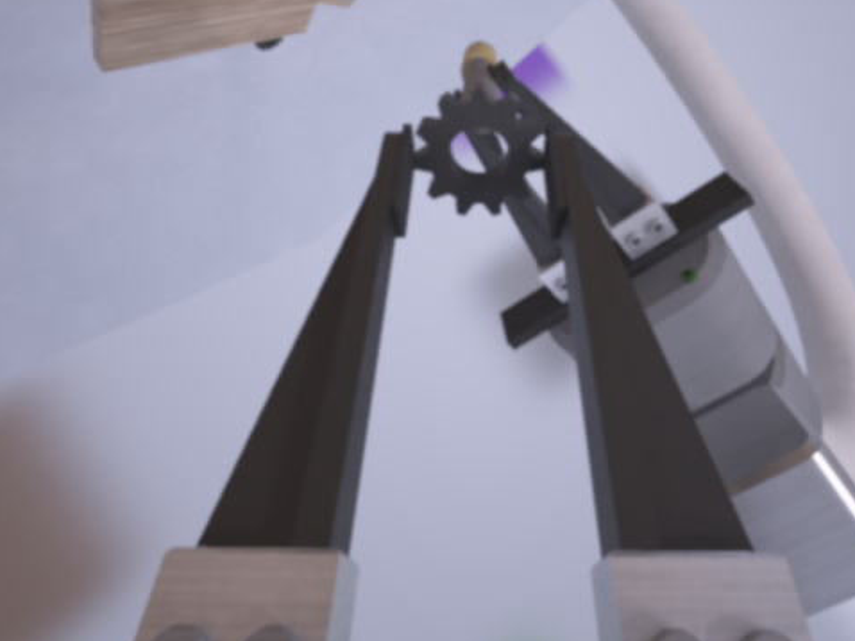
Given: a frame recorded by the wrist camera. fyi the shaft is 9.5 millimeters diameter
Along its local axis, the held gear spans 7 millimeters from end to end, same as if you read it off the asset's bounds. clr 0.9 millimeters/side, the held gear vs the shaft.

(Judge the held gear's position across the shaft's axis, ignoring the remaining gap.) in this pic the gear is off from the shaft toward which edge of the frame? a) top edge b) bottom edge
b
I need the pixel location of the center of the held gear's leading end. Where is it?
(479,145)
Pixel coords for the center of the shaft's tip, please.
(480,113)
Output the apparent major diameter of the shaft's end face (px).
44
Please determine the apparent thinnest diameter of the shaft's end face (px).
43
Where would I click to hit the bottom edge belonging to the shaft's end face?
(480,134)
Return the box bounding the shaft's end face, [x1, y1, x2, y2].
[458, 91, 502, 134]
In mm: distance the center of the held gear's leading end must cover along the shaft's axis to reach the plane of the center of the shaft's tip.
Can't tell exactly from nearly end-on: about 1 to 13 mm. A side view would help.
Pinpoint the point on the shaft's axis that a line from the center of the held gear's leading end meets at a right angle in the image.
(480,122)
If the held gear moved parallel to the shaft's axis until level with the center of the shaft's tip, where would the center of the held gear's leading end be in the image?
(479,134)
